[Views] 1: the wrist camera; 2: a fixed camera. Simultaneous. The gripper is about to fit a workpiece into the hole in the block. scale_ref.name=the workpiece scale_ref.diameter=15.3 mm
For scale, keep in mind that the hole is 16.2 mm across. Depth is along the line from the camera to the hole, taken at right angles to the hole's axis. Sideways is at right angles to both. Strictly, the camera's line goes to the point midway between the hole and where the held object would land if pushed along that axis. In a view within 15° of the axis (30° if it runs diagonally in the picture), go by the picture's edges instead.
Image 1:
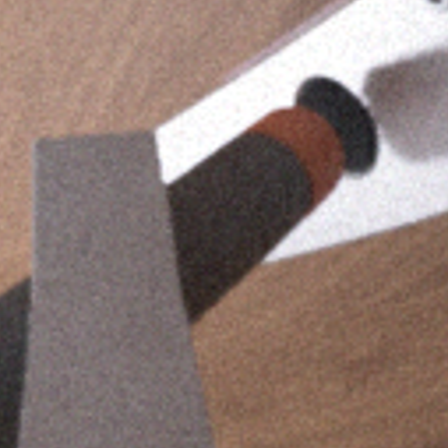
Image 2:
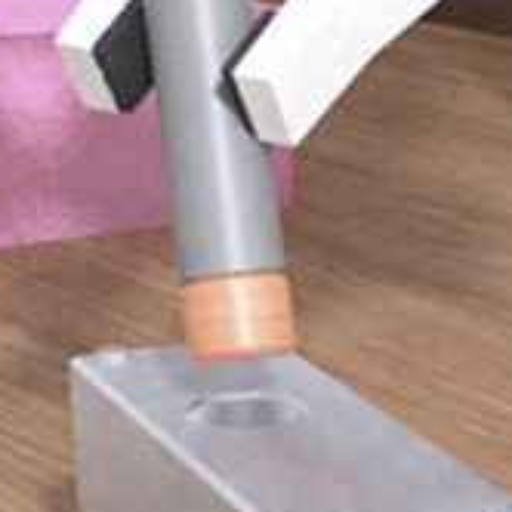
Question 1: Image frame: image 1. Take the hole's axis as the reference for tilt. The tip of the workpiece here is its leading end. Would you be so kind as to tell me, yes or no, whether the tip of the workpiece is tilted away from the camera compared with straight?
Yes
